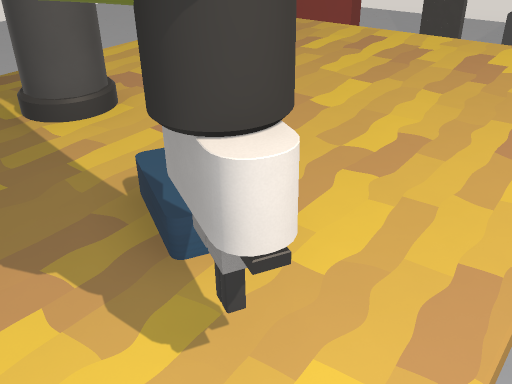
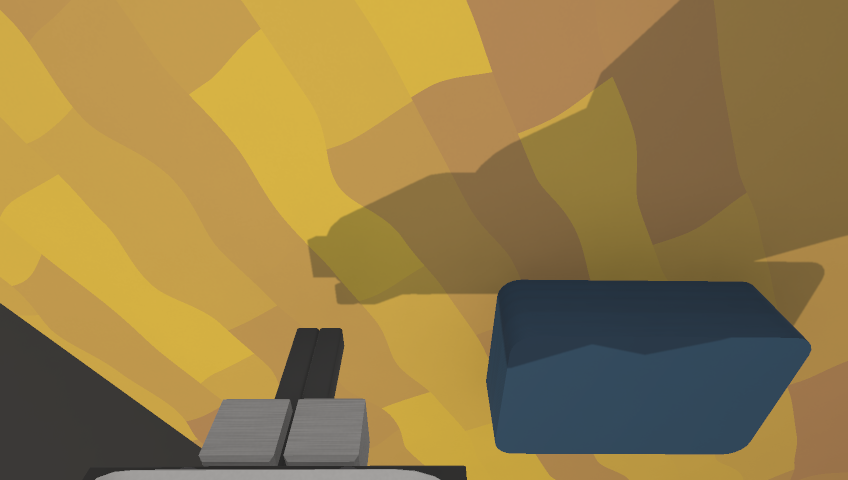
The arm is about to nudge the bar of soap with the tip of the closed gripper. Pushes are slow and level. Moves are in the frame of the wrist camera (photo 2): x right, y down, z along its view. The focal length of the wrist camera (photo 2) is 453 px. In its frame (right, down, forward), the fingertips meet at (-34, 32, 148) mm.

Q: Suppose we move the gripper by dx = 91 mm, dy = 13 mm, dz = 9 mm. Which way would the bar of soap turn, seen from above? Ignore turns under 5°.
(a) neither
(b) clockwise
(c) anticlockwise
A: a

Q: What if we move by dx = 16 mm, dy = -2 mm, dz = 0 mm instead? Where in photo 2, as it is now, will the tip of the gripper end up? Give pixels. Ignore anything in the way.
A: (368, 332)
